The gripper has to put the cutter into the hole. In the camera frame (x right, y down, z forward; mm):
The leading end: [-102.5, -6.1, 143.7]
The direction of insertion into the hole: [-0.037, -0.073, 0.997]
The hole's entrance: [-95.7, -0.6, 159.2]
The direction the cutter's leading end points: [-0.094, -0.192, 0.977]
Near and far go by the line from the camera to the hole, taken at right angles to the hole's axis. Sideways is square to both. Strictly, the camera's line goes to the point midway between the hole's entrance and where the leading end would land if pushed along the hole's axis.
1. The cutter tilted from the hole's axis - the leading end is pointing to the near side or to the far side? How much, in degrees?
far side, 2.8°

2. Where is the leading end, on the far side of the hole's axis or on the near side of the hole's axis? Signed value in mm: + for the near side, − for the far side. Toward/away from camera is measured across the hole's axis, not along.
-6.8

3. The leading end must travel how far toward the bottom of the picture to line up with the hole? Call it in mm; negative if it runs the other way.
+7.2

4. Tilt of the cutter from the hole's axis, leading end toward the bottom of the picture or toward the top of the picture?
up
